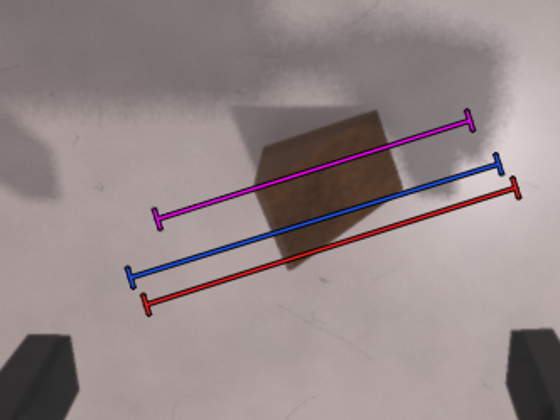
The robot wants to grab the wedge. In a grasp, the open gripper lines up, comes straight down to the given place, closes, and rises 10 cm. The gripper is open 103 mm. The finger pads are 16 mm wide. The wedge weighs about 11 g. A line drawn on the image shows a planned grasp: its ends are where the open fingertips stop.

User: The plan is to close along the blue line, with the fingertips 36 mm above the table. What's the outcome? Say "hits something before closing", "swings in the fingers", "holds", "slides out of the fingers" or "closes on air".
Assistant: closes on air
